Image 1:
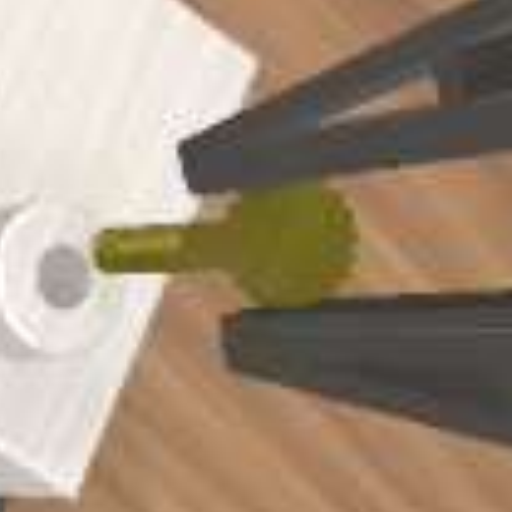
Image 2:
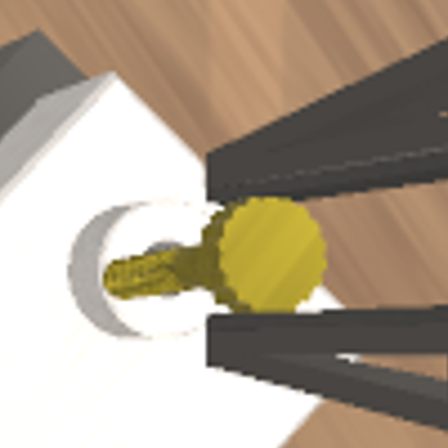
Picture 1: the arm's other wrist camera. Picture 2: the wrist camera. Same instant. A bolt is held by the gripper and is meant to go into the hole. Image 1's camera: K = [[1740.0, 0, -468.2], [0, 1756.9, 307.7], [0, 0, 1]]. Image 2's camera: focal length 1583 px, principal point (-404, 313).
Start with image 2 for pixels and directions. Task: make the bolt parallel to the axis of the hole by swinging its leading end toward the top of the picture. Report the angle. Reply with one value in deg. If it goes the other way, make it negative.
2.4

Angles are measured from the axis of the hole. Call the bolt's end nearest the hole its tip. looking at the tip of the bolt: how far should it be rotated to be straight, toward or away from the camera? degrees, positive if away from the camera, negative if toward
+4.2°

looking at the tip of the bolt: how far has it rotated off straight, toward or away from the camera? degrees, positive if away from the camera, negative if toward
-4.2°

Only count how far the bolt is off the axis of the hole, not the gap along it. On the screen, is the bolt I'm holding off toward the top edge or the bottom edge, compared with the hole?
bottom

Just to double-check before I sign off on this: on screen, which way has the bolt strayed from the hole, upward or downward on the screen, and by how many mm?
Downward, 1 mm

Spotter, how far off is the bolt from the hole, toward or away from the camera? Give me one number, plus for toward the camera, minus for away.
+5 mm
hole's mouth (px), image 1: (63, 277)
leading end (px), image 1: (109, 251)
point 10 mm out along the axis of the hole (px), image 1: (143, 266)
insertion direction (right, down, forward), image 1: [-0.34, 0.06, 0.94]
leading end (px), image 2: (121, 279)
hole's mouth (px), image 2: (167, 268)
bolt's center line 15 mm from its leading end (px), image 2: (212, 264)
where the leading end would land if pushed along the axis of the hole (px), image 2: (119, 279)
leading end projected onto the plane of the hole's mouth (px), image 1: (105, 251)

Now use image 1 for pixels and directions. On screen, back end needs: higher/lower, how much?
Higher, 3.2°
